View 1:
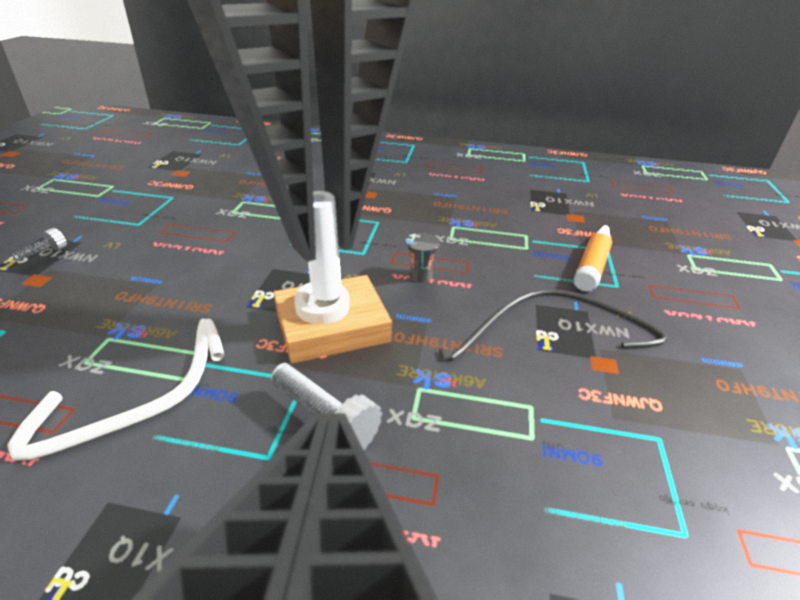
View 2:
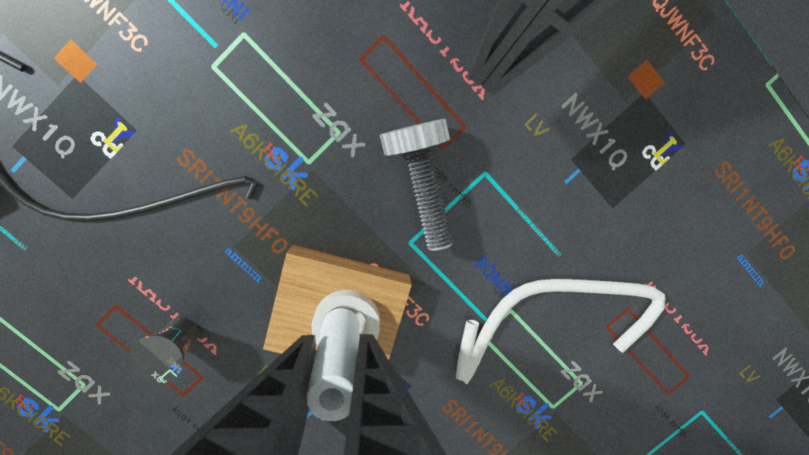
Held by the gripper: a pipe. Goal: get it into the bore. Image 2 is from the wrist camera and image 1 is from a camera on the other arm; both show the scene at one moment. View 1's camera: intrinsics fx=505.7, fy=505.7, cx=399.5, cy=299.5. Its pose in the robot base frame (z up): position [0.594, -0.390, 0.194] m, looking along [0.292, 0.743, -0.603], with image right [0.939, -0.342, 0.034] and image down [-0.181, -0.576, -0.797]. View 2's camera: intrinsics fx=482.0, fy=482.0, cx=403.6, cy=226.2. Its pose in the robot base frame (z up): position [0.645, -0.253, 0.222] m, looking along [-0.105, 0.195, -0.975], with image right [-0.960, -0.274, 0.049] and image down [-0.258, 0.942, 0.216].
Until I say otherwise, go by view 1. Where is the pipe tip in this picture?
(326, 291)

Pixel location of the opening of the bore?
(321, 296)

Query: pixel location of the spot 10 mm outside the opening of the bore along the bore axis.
(320, 281)

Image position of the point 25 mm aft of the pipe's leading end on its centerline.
(323, 253)

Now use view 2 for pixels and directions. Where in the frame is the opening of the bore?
(345, 327)

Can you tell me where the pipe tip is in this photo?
(341, 325)

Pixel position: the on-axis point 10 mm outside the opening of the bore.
(344, 337)

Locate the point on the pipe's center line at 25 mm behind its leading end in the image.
(337, 352)

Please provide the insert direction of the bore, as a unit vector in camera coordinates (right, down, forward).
[-0.05, -0.22, 0.98]

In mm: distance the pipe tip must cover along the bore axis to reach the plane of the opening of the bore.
4.8 mm

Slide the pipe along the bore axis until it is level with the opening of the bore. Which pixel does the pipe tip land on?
(341, 321)

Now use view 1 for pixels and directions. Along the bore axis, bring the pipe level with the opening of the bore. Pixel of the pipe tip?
(326, 298)

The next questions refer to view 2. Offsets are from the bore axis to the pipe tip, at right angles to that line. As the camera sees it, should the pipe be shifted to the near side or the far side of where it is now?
the far side

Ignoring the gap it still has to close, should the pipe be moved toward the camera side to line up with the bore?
No

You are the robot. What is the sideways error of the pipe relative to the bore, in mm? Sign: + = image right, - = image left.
-2.2 mm

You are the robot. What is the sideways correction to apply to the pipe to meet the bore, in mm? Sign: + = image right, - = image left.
+2.2 mm

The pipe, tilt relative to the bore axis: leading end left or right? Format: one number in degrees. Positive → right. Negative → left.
-1

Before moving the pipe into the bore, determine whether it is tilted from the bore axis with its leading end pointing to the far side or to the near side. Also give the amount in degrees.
1 degree to the far side

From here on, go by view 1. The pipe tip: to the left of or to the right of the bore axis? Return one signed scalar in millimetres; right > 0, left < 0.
2.9

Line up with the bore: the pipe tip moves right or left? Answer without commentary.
left

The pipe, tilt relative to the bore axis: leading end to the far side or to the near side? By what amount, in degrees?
1 degree to the far side

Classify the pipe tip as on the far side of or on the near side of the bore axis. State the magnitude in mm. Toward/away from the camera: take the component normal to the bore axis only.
2.1 mm to the near side

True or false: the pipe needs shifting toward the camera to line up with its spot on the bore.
False
